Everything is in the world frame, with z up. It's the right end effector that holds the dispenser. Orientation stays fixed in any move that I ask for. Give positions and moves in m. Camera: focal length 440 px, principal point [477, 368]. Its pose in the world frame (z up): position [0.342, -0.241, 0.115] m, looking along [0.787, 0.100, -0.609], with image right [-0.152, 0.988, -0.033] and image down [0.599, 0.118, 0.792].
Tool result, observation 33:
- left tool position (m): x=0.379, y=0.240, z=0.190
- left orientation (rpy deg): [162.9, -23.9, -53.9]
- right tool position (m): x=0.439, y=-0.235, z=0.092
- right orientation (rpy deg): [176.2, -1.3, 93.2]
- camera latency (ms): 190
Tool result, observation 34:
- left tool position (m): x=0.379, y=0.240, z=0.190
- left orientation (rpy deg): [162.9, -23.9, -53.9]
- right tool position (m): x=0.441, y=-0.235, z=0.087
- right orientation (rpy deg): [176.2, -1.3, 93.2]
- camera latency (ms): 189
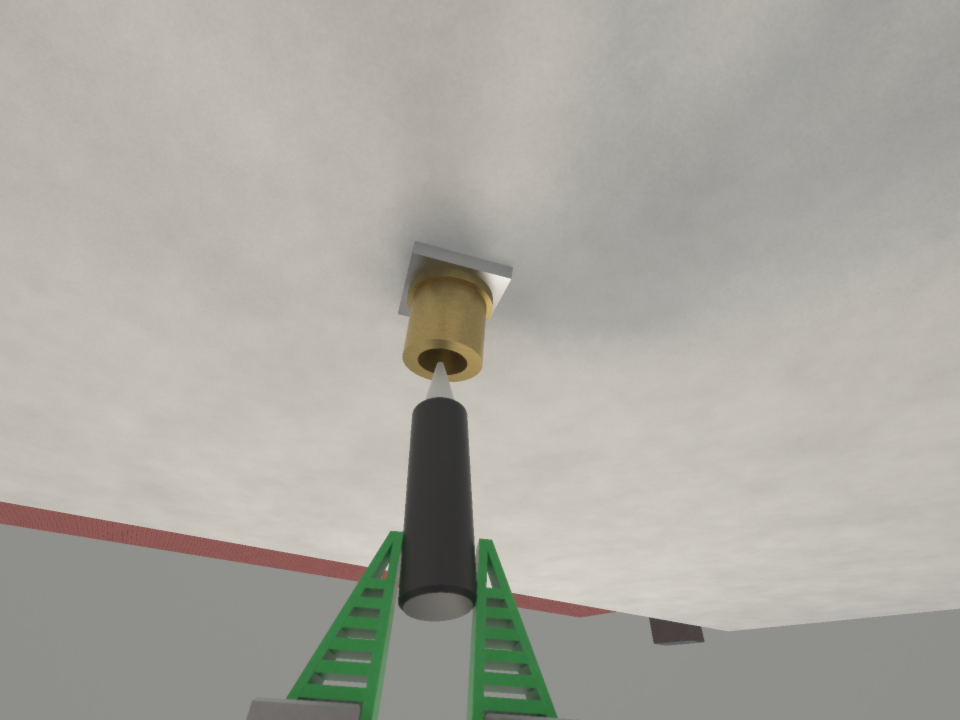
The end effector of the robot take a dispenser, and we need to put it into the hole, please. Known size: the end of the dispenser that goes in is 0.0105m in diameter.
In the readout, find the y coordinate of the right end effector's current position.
-0.235
